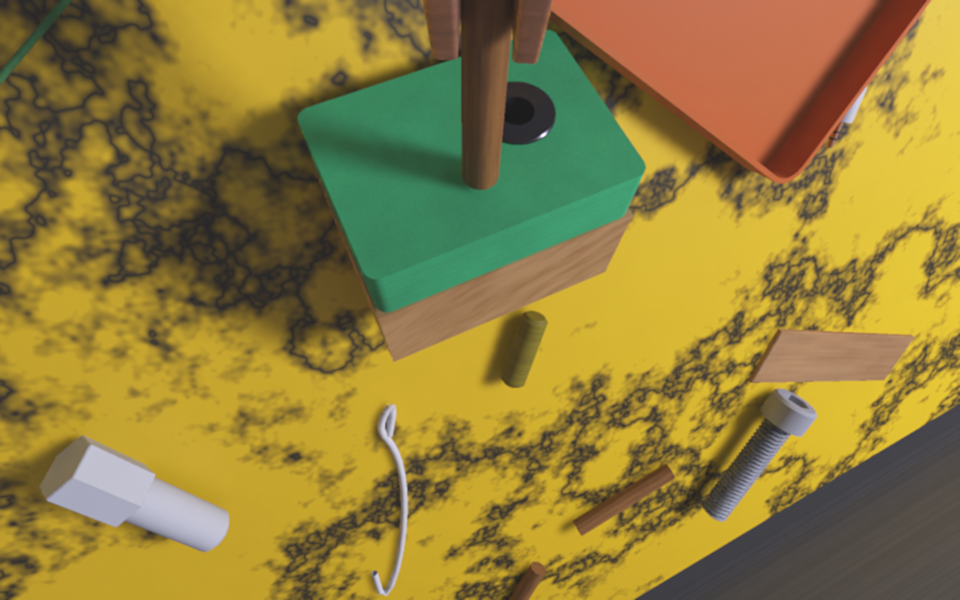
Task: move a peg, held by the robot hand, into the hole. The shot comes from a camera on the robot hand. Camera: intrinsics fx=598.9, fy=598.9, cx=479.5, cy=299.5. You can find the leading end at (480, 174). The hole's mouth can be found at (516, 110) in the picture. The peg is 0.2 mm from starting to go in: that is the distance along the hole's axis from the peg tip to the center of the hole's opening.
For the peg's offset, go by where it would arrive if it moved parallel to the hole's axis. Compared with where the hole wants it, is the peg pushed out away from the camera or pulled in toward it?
Pulled in
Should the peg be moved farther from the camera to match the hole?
Yes
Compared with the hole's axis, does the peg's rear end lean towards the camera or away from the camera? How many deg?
1° away
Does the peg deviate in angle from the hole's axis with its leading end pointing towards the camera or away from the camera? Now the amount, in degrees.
1° towards
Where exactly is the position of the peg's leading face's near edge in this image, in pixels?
(478, 190)
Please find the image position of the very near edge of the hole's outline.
(515, 125)
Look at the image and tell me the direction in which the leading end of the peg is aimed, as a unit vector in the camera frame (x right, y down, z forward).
[-0.02, 0.41, 0.91]
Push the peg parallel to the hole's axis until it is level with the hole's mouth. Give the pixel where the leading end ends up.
(480, 174)
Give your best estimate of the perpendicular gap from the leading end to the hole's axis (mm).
27.8
